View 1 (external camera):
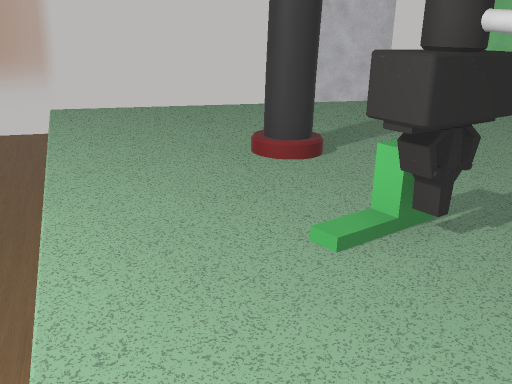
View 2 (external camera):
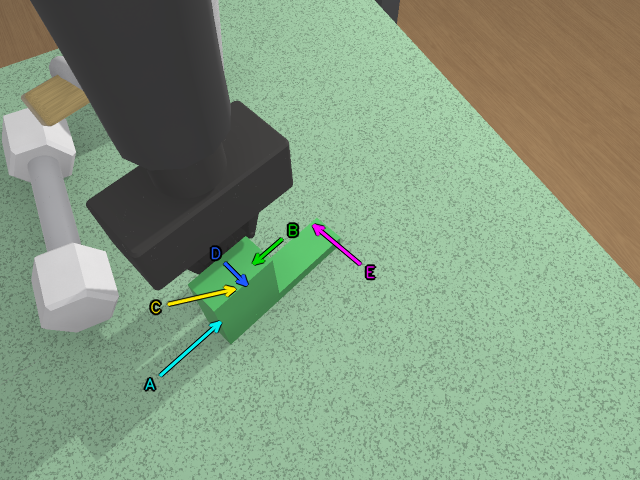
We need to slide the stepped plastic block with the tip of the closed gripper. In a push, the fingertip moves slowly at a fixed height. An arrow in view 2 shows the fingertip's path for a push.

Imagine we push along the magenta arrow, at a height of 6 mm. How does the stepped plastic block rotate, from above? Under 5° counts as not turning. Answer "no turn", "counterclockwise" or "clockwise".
counterclockwise
